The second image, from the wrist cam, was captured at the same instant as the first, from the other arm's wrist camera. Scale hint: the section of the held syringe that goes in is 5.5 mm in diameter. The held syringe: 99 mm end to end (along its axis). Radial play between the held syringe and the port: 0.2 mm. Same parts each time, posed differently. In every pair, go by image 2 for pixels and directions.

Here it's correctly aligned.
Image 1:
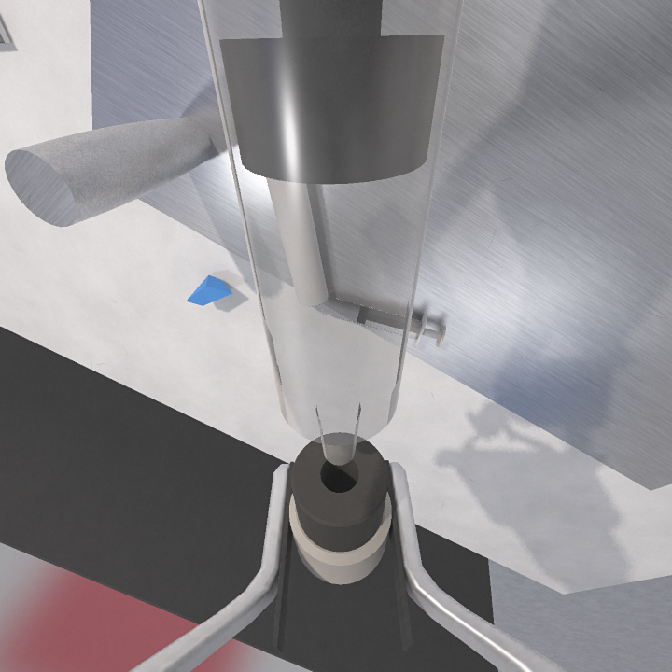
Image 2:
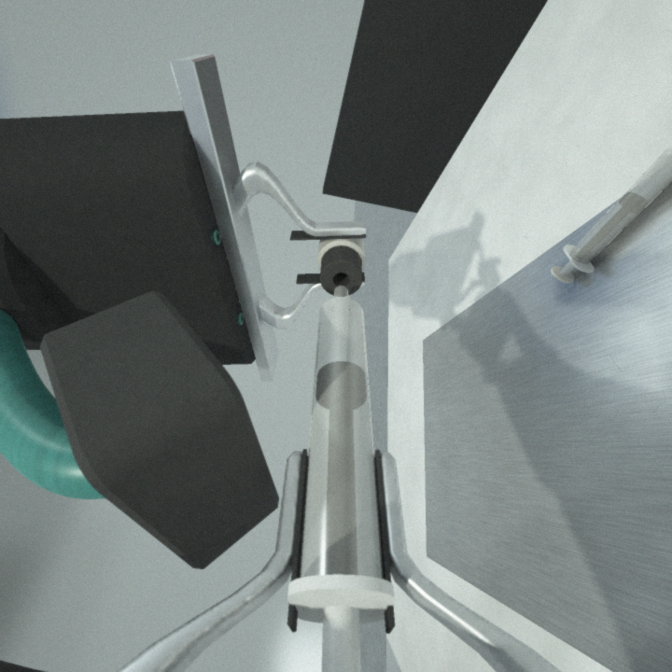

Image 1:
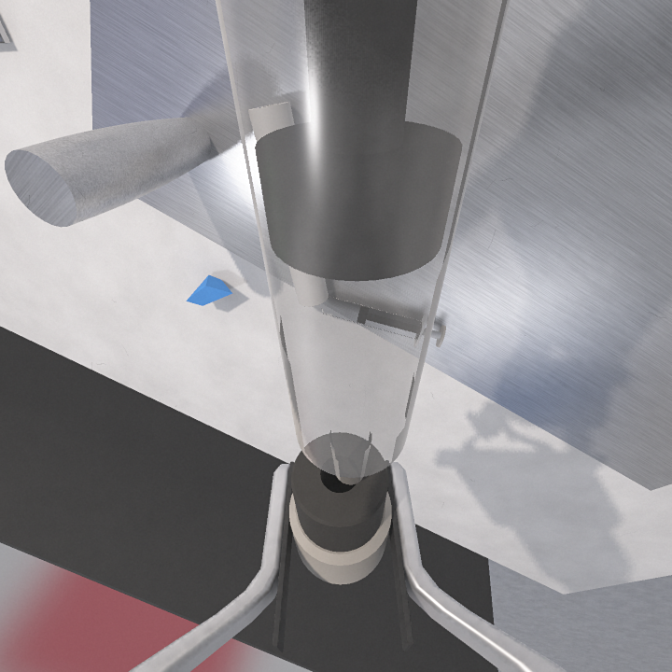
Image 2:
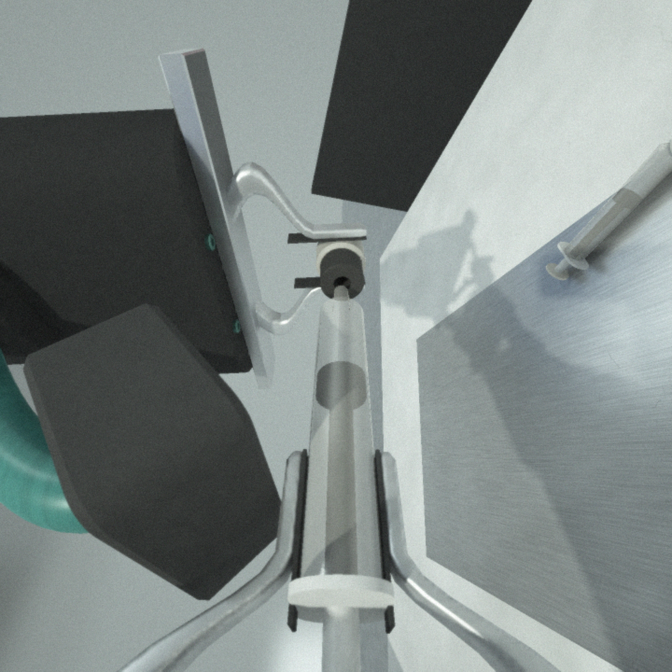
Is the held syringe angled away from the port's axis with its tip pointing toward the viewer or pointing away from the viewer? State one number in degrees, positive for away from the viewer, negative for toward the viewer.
0.2

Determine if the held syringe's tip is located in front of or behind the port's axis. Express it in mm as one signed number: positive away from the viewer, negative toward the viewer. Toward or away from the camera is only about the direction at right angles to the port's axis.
1.5

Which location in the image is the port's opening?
(342, 283)

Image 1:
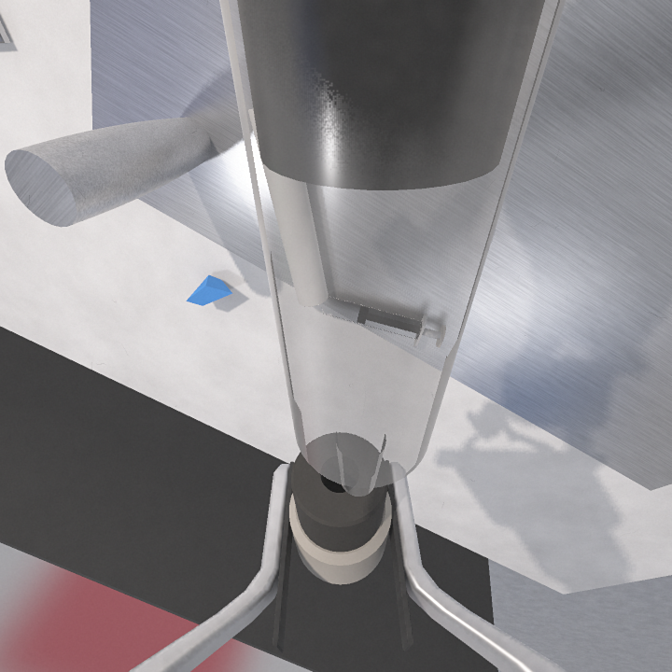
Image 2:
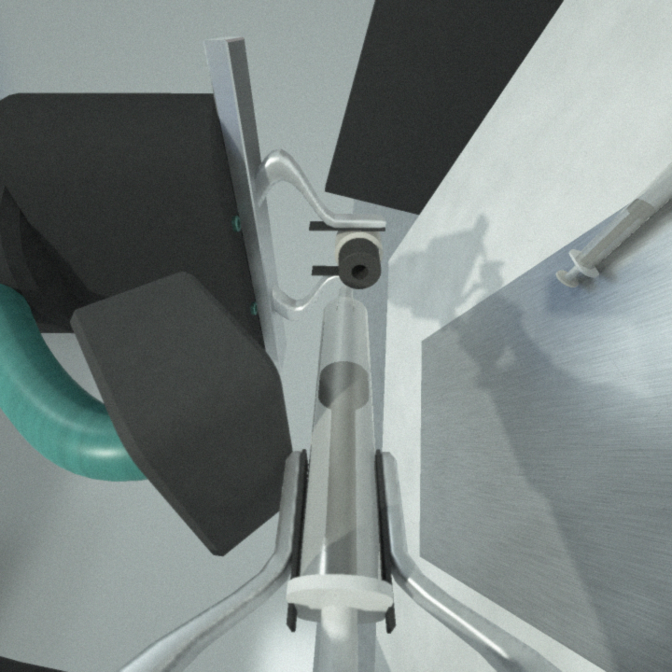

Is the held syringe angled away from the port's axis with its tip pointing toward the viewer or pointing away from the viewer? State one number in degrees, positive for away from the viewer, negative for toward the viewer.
0.0

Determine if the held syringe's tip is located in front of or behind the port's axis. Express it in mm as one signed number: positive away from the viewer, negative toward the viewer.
2.1

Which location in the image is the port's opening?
(359, 272)
